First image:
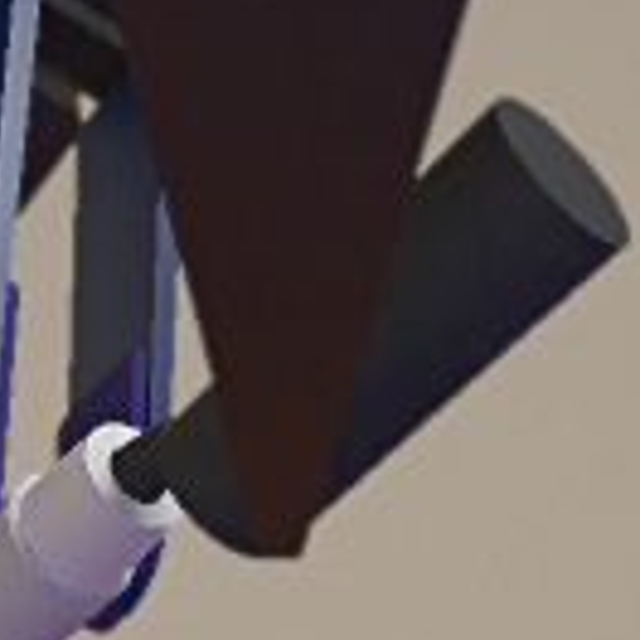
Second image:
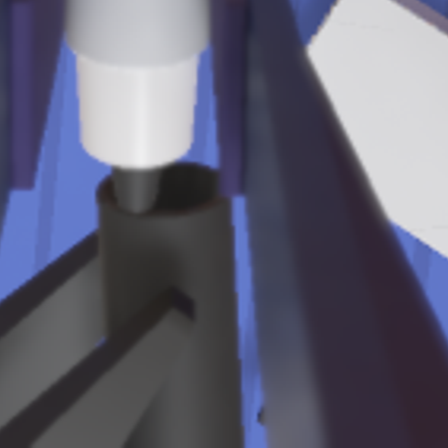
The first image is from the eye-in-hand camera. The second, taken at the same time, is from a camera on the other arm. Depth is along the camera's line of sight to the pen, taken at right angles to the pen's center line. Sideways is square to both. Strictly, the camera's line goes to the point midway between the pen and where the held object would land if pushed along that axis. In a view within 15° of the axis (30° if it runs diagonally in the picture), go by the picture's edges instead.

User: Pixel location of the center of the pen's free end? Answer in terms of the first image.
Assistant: (180, 433)
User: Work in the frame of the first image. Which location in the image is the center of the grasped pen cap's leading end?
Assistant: (221, 492)
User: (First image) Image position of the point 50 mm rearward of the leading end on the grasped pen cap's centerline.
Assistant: (552, 182)
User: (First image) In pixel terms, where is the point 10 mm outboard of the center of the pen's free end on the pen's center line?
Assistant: (233, 383)
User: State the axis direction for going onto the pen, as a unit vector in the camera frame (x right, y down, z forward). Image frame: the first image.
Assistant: [-0.62, 0.47, 0.63]
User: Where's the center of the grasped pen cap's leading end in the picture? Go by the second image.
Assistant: (163, 186)
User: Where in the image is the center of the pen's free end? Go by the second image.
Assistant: (135, 202)
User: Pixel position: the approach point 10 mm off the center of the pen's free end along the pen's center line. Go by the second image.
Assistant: (135, 272)
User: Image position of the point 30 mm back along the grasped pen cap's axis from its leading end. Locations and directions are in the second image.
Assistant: (174, 400)
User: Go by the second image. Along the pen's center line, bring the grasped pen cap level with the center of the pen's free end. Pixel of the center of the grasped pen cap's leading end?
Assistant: (163, 166)
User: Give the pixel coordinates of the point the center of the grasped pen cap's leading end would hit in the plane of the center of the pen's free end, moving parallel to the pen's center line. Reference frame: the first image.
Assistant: (206, 505)
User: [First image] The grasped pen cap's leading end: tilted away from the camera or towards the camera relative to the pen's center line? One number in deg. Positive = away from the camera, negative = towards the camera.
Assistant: -8.0
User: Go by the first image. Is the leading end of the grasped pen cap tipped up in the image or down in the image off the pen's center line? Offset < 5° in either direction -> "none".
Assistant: none
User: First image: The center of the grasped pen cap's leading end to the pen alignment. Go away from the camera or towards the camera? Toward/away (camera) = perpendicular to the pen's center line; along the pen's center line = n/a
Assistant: Away
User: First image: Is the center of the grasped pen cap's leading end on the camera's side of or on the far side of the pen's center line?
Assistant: Camera's side
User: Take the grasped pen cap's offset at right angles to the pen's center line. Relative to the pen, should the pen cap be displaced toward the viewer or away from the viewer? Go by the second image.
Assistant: Toward the viewer
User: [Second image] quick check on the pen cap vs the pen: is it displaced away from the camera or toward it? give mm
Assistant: away from the camera, 8.9 mm
